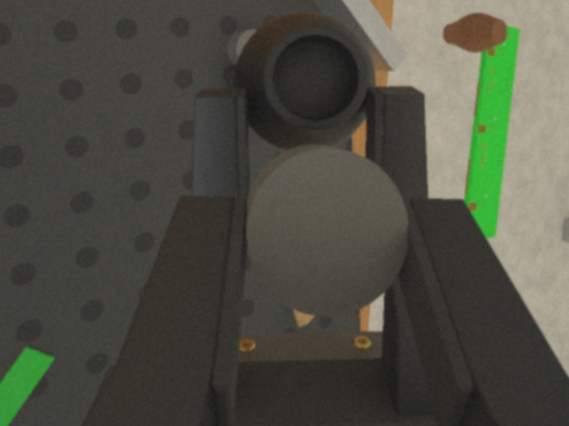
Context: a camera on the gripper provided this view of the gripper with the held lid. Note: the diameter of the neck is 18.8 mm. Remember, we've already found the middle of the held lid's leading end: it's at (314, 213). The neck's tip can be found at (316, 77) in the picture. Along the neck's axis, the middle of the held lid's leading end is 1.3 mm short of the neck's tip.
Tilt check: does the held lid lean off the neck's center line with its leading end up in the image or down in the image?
down

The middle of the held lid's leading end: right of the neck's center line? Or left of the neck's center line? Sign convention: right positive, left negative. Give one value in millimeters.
-1

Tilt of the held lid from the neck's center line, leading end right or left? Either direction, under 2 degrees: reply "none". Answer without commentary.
left

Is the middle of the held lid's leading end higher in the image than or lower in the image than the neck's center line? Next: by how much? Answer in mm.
lower, 24 mm

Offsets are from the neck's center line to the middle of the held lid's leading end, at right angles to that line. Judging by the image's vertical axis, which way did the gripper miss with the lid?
Down
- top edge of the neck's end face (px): (316, 25)
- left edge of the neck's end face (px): (263, 77)
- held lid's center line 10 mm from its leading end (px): (323, 225)
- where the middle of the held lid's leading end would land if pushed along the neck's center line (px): (313, 211)
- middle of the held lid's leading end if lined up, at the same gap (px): (316, 77)
